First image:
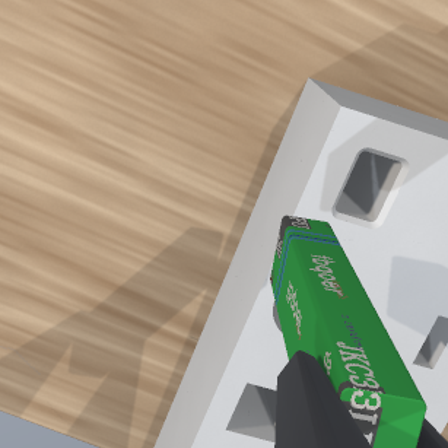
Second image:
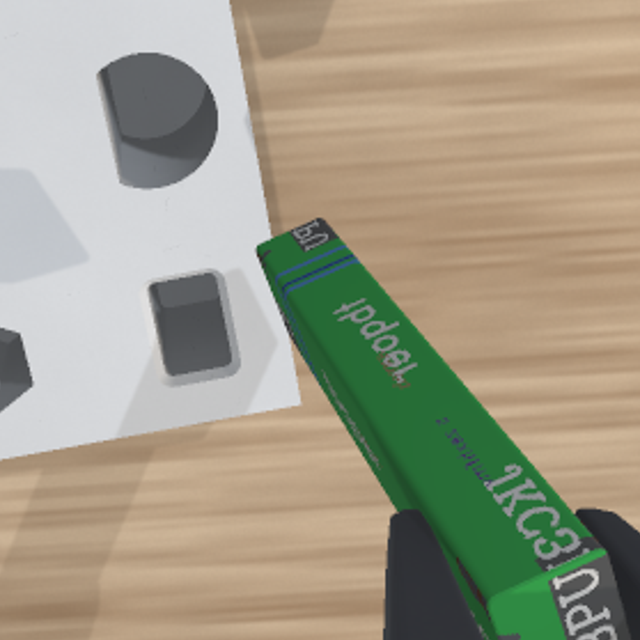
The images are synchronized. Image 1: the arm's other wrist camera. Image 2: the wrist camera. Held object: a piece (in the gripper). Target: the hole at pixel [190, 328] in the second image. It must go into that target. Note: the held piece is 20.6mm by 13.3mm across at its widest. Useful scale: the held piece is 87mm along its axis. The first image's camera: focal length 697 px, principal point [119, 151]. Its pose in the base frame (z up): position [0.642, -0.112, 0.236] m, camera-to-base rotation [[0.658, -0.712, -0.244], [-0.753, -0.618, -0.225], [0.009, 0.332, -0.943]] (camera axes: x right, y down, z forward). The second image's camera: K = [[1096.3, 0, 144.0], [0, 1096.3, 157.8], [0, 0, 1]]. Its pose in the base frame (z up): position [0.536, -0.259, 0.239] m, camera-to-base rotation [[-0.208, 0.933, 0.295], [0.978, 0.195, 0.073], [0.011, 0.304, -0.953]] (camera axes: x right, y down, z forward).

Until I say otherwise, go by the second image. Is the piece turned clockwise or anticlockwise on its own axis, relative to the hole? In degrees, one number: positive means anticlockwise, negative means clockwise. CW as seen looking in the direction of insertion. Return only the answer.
11
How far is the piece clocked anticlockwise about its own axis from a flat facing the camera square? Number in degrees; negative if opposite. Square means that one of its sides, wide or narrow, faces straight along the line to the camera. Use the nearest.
-13
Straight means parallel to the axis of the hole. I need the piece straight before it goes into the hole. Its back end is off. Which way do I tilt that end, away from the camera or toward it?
Toward the camera.
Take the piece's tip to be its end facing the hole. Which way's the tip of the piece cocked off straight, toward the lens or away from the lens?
Toward
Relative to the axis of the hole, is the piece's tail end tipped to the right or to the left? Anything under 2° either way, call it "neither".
right
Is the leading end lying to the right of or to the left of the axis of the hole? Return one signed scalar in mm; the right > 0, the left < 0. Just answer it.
23.5
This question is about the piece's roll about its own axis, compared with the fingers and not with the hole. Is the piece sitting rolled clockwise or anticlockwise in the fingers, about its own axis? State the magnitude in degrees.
anticlockwise, 22°
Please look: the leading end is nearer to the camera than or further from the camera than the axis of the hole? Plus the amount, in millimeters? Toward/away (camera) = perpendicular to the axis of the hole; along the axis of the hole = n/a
nearer, 16.5 mm
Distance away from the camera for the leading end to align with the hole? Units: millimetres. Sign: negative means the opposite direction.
16.5
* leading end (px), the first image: [299, 252]
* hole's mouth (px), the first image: [370, 189]
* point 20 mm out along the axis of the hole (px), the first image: [394, 216]
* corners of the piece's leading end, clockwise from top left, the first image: [282, 214], [330, 222], [316, 289], [269, 281]
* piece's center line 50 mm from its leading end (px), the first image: [330, 338]
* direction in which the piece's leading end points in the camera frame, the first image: [0.12, -0.23, 0.97]
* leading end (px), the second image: [306, 278]
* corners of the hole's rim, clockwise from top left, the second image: [145, 287], [215, 274], [234, 368], [166, 381]
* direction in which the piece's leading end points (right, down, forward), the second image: [-0.17, -0.33, 0.93]
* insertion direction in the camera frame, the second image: [-0.01, -0.30, 0.95]
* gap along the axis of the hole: 23.5 mm
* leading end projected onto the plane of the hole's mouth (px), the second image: [288, 230]
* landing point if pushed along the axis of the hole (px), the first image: [280, 217]
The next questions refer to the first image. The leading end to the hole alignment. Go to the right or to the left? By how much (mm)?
right, 27.1 mm
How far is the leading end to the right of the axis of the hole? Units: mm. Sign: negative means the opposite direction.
-27.1
